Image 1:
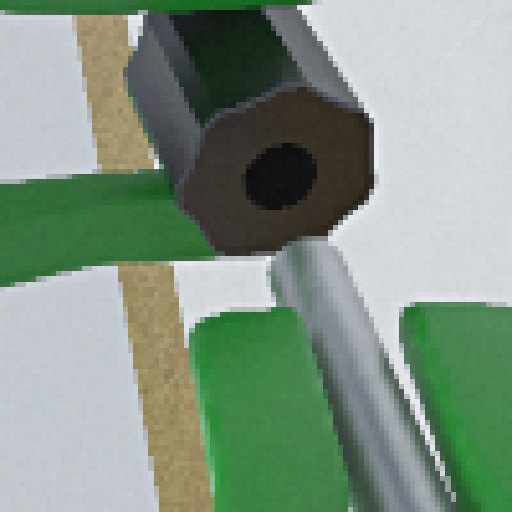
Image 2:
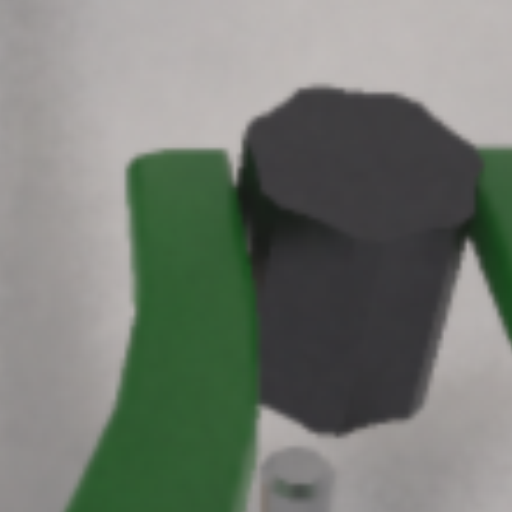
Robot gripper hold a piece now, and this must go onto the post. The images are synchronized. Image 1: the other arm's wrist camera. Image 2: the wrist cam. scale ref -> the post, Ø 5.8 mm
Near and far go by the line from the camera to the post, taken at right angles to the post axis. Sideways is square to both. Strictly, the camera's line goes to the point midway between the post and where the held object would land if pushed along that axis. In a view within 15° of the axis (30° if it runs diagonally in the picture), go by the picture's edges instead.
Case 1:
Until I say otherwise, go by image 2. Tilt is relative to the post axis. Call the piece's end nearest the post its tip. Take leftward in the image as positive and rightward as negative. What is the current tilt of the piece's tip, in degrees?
7°
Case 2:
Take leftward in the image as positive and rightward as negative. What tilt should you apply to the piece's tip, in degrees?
-7°
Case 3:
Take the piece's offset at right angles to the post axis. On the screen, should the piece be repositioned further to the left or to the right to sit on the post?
It should be repositioned further to the left.
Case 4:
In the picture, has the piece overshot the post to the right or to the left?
It has overshot to the right.
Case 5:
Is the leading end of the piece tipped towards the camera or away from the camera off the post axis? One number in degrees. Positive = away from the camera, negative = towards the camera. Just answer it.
5
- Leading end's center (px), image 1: (280, 177)
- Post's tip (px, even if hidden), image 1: (304, 266)
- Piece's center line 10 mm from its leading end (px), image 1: (245, 112)
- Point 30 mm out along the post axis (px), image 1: (234, 96)
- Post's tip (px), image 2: (297, 465)
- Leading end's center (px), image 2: (323, 352)
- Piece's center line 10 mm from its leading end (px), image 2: (344, 253)
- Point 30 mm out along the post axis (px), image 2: (307, 143)
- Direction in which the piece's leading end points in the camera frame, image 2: [-0.06, 0.83, 0.56]
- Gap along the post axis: 11 mm
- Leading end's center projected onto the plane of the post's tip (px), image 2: (319, 461)
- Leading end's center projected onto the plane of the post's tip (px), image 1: (309, 245)
